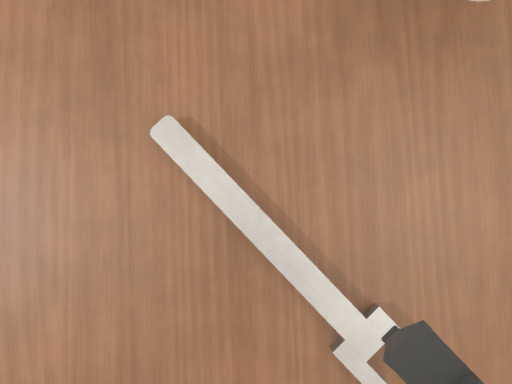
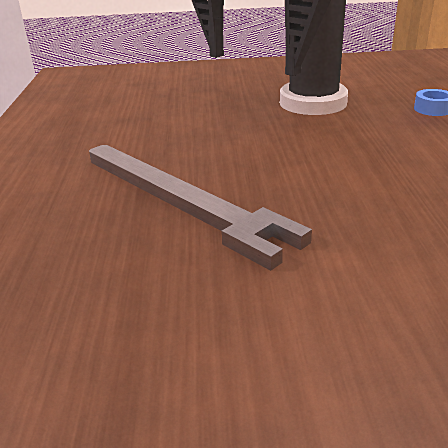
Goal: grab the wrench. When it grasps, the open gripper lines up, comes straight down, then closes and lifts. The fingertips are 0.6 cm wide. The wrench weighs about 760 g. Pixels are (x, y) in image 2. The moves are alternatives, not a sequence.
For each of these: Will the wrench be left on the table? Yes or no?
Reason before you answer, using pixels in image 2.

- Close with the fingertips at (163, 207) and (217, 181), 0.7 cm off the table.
Way in: clear.
The fingers overlap it by 0.7 cm from their tips.
Width at the pads: 2.2 cm
Once gripped, the pads press on it head-on.
Weight: about 760 g
Center of mass: (186, 197), 0.2 cm horizontally from the middle of where it's gripped
The pads can hold that.
Answer: No

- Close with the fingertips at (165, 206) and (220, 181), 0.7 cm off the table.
Way in: clear.
The fingers overlap it by 0.6 cm from their tips.
Width at the pads: 2.2 cm
Once gripped, the pads press on it head-on.
Weight: about 760 g
Center of mass: (186, 197), 0.0 cm horizontally from the middle of where it's gripped
The pads can hold that.
Answer: No

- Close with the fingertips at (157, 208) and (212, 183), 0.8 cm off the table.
Way in: clear.
The fingers overlap it by 0.6 cm from their tips.
Width at the pads: 2.2 cm
Once gripped, the pads press on it head-on.
Weight: about 760 g
Center of mass: (186, 197), 0.2 cm horizontally from the middle of where it's gripped
The pads can hold that.
Answer: No
